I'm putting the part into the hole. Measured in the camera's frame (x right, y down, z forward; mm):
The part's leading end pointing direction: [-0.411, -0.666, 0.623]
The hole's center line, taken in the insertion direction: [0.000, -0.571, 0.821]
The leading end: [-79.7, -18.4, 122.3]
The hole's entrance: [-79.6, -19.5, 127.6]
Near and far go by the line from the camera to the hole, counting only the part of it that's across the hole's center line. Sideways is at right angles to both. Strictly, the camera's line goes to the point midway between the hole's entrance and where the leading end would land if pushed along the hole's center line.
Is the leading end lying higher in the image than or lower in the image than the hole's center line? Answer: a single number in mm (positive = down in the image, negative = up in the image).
-1.8
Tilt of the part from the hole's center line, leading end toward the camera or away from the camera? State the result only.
Away
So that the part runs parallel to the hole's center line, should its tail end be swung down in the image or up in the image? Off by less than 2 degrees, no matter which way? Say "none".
Up
